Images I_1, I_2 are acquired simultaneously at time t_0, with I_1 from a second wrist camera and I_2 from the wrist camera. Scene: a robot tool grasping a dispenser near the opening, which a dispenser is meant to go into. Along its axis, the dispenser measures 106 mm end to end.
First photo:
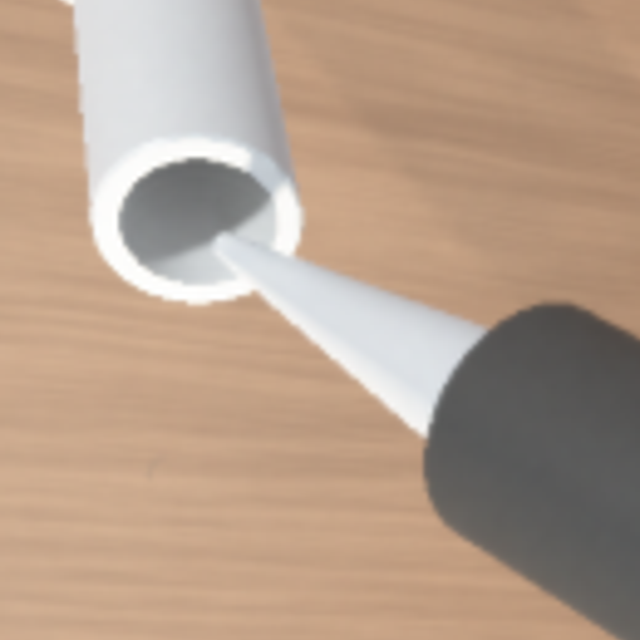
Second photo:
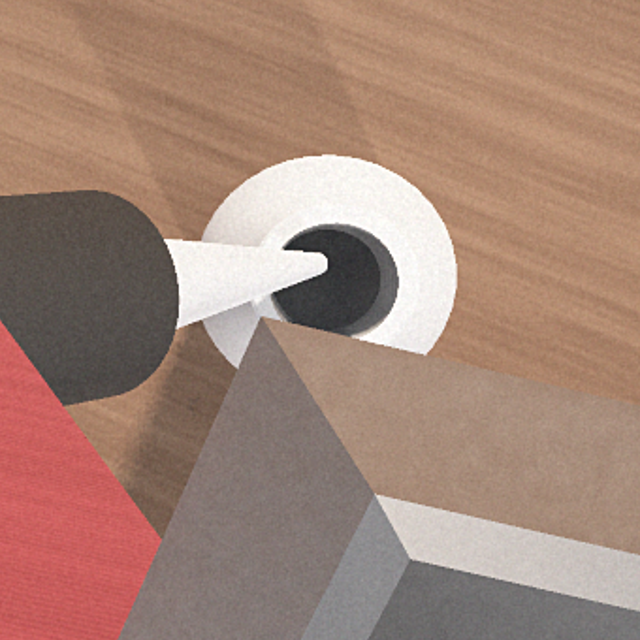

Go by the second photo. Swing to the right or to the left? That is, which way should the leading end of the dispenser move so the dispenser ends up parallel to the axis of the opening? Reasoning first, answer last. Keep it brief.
Leading end at (318,263)
30 mm back along its center line: (151,286)
If it were straight, that would be at (323,263)
The difference has a component of 172.9 px to the left
At about 10.99 px/mm, that's 172.9 / 10.99 = 15.7 mm
Its back end leans asin(15.7 / 30) = 32° that way, so its leading end points to the right
Final answer: Left
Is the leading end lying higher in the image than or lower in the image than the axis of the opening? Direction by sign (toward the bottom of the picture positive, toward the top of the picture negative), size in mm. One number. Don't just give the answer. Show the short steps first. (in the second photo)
Leading end at (318,263), opening at (332,283)
Gap along the axis ≈ 0.8 mm
Pushed straight in, it lands at (317,263)
Its miss has a component of 19.3 px toward the top of the picture
Scale that way ≈ 9.03 px/mm
Offset = 19.3 / 9.03 = 2.1 mm
Final answer: -2.1
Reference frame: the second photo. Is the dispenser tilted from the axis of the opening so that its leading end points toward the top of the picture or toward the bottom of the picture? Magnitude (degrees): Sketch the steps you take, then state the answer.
Leading end at (318,263)
30 mm back along its center line: (151,286)
If it were straight, that would be at (323,263)
The difference has a component of 23.1 px toward the bottom of the picture
At about 10.41 px/mm, that's 23.1 / 10.41 = 2.2 mm
Its back end leans asin(2.2 / 30) = 4° that way, so its leading end points toward the top of the picture
Final answer: Up, 4°
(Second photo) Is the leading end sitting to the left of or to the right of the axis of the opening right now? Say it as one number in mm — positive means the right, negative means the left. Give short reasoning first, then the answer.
Leading end at (318,263), opening at (332,283)
Gap along the axis ≈ 0.8 mm
Pushed straight in, it lands at (317,263)
Its miss has a component of 15.3 px to the left
Scale that way ≈ 9.71 px/mm
Offset = 15.3 / 9.71 = 1.6 mm
Final answer: -1.6
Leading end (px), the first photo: (224,245)
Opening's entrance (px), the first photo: (199,223)
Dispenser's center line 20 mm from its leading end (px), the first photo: (367,330)
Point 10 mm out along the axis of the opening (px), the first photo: (209,295)
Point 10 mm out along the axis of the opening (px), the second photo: (335,284)
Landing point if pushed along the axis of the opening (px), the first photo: (223,240)
